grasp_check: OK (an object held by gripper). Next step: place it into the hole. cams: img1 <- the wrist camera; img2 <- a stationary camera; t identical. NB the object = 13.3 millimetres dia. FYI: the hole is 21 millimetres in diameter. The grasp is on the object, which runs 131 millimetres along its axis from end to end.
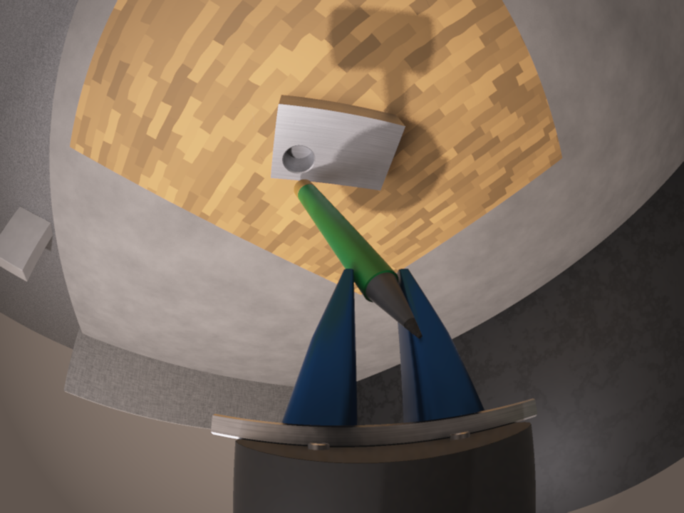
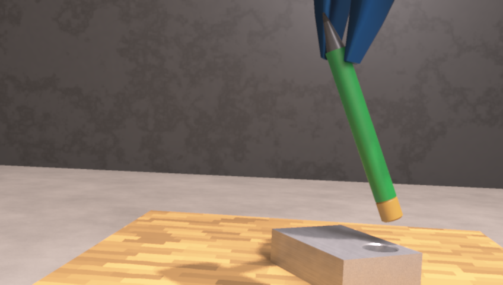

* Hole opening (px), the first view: (298, 159)
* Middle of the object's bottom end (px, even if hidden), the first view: (303, 188)
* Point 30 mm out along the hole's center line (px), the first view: (298, 184)
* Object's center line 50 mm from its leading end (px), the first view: (326, 217)
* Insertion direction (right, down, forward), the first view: [-0.12, -0.76, 0.64]
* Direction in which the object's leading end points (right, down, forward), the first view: [-0.36, -0.51, 0.78]
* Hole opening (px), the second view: (379, 247)
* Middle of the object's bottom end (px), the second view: (392, 219)
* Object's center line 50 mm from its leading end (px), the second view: (366, 140)
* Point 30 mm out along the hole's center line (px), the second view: (382, 197)
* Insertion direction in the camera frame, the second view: [-0.05, 1.00, 0.06]
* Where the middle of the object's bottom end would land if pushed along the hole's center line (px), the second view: (391, 244)
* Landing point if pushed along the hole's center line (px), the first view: (303, 175)
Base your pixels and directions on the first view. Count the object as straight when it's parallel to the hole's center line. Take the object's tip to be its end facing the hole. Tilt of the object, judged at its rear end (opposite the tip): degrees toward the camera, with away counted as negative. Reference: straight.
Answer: 17°
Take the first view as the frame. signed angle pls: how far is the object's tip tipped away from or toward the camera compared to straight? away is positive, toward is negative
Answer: +17°
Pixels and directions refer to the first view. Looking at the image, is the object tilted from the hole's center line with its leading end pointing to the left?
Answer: Yes
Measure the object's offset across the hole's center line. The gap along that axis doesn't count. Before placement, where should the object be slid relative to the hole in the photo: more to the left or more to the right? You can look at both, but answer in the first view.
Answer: It should be slid more to the left.
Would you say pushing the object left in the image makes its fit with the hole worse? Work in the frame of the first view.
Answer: No
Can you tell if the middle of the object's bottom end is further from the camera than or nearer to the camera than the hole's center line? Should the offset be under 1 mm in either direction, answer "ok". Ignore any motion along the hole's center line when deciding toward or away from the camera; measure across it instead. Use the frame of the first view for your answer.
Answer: Further
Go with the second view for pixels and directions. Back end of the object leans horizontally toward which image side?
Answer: Left
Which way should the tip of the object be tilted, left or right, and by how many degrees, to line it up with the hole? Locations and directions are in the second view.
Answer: Left, 21 degrees
